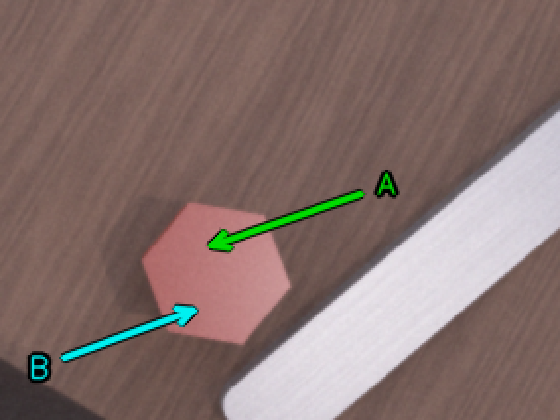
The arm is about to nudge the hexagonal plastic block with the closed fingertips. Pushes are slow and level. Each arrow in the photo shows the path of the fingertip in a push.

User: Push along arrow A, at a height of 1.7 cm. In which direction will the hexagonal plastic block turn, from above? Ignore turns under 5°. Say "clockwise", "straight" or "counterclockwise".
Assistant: counterclockwise
